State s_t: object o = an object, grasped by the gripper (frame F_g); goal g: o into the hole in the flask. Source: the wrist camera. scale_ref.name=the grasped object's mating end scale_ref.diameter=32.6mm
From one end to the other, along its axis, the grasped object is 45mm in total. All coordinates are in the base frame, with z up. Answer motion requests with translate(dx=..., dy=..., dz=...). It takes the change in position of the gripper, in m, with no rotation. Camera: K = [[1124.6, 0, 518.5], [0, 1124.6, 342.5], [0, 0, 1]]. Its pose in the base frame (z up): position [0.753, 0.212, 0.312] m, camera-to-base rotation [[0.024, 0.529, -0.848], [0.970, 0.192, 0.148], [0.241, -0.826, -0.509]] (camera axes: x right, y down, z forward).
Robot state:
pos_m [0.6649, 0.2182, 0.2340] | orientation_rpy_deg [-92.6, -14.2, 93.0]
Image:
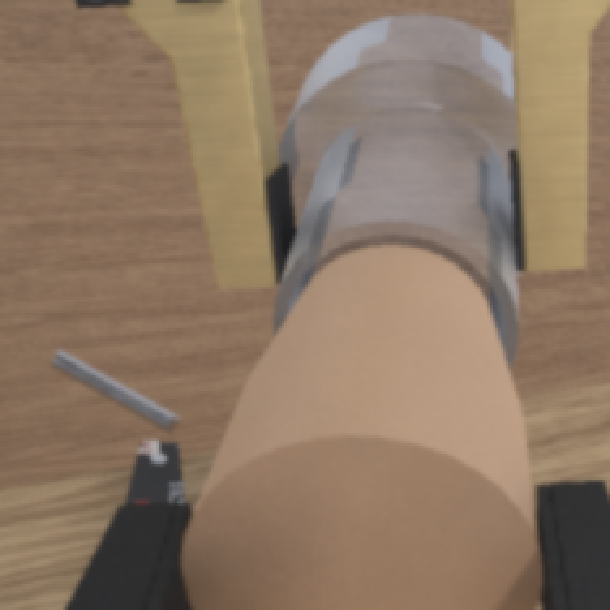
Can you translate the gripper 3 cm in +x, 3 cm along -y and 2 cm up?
translate(dx=0.0300, dy=-0.0300, dz=0.0200)
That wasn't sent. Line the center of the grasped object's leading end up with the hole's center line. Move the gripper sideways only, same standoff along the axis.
translate(dx=0.0001, dy=0.0012, dz=-0.0132)
